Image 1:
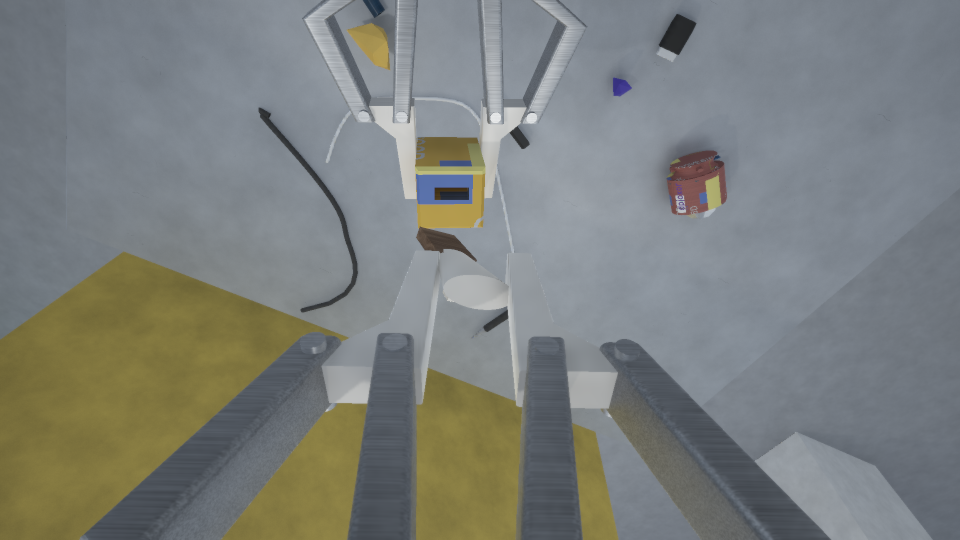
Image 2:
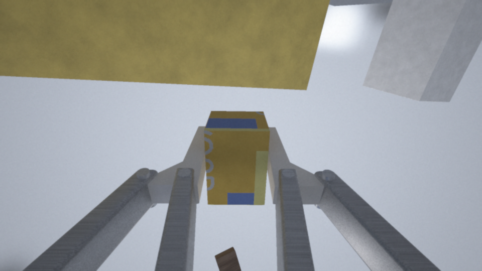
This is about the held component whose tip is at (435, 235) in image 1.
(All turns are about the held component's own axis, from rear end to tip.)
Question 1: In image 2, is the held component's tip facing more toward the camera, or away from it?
Toward
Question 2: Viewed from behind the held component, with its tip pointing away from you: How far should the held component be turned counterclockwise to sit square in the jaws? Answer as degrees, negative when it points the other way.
19
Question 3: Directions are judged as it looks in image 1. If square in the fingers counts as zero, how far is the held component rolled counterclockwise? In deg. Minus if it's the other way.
-19
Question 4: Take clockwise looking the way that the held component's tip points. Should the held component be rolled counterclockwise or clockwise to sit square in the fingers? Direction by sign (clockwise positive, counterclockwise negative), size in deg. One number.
-19
